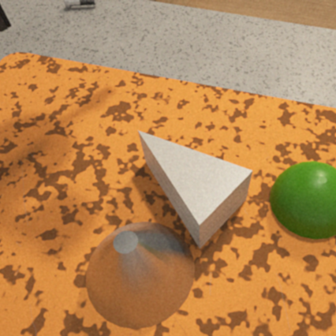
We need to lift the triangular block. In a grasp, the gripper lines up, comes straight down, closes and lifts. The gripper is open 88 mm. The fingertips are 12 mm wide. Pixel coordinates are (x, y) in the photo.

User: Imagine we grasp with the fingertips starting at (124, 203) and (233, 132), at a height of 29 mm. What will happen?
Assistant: It's held firmly, and lifts cleanly.
